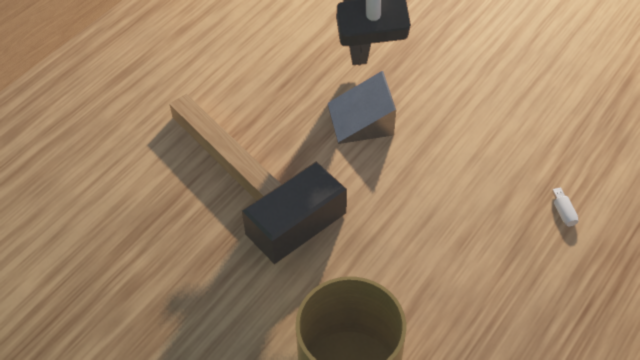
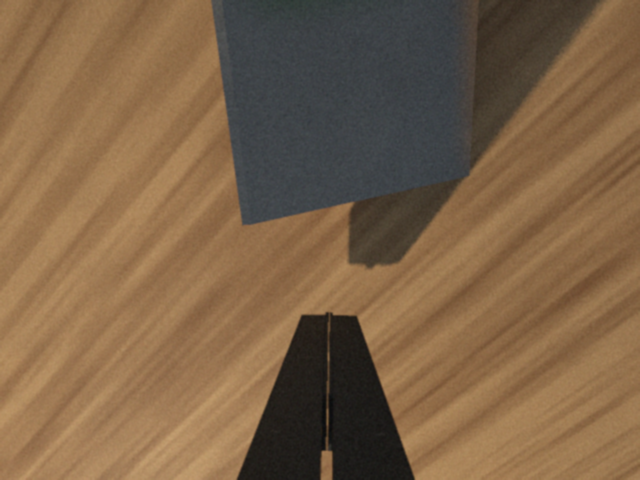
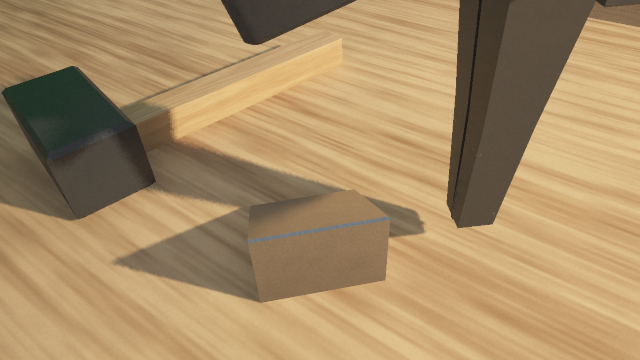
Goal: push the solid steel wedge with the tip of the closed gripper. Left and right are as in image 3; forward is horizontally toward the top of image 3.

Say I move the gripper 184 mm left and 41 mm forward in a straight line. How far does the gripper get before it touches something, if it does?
About 39 mm
